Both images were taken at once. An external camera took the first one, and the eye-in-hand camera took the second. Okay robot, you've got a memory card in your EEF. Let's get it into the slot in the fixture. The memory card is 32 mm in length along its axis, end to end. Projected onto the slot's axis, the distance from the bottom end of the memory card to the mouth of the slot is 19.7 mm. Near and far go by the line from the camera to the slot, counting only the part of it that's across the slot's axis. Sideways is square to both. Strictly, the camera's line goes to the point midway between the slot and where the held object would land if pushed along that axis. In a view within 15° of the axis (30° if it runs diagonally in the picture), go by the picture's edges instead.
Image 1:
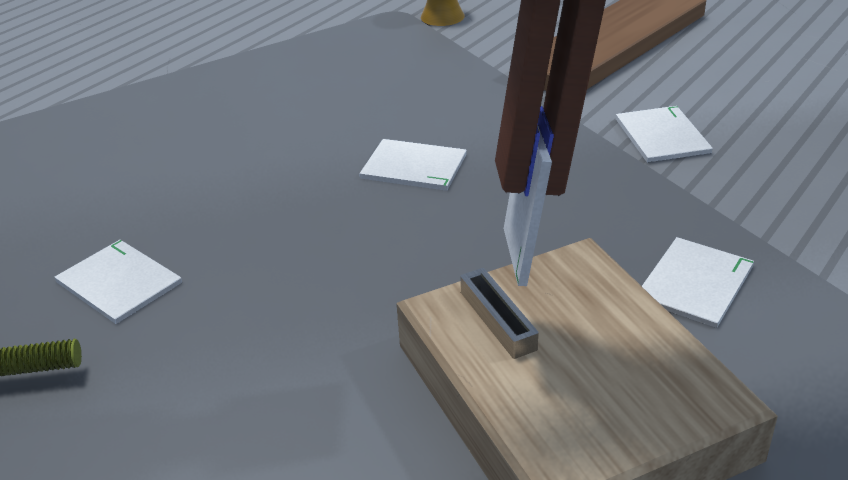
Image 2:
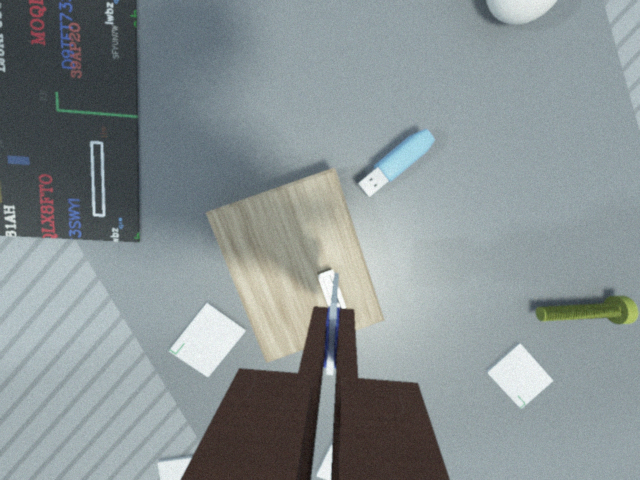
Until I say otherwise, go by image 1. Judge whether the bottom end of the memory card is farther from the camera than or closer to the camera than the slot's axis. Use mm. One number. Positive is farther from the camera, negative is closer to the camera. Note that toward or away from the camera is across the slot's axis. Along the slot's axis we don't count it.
-6
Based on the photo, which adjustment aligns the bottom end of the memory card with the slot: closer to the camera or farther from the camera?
Farther
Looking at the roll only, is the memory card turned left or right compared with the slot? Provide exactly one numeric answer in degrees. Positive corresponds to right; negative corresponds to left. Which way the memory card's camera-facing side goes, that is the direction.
-21
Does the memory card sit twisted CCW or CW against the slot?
It sits twisted 21° CW.
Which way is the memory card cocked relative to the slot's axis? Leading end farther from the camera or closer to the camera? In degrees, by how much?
Closer, 5 degrees
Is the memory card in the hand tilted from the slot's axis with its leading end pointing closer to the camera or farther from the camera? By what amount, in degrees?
Closer, 5 degrees
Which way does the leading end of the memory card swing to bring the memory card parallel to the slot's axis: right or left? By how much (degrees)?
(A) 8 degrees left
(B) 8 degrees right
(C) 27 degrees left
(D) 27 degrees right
B
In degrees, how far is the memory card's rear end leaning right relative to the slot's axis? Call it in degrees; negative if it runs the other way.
8
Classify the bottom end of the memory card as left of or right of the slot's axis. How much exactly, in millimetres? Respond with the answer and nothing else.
Right, 4 mm
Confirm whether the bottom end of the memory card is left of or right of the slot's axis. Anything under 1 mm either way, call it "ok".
Right
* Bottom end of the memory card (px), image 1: (514, 256)
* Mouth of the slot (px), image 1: (497, 302)
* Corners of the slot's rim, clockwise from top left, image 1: (469, 277), (480, 273), (527, 330), (517, 334)
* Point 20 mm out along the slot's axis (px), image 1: (498, 239)
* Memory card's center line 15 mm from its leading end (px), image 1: (524, 201)
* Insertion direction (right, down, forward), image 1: [0.04, 0.80, 0.60]
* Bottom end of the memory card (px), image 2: (334, 301)
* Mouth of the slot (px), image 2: (335, 301)
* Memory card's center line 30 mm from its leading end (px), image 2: (331, 337)
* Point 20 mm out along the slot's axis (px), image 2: (341, 318)
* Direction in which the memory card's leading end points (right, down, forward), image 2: [0.07, -0.21, 0.97]
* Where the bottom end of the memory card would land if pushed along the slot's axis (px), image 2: (329, 287)
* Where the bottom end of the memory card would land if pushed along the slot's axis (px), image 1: (513, 319)
